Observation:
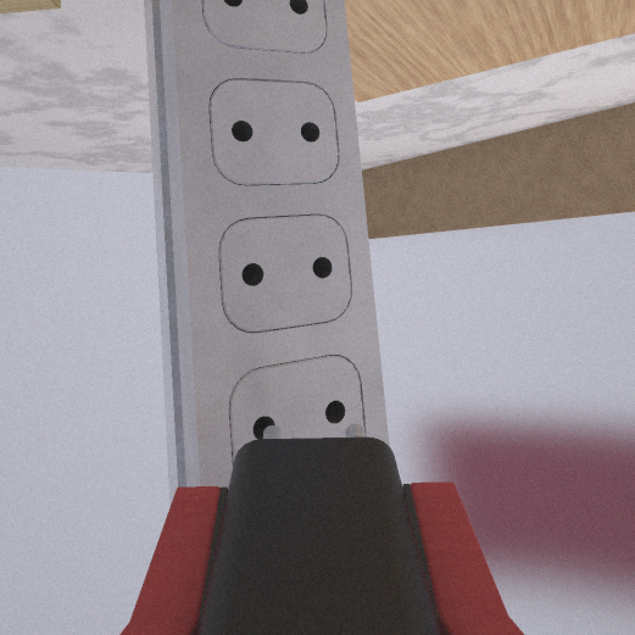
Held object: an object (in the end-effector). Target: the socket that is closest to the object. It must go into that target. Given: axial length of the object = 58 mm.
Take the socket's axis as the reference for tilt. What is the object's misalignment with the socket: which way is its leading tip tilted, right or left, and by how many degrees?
Right, 21 degrees

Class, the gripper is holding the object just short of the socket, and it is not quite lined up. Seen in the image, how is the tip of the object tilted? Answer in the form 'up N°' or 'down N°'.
up 18°
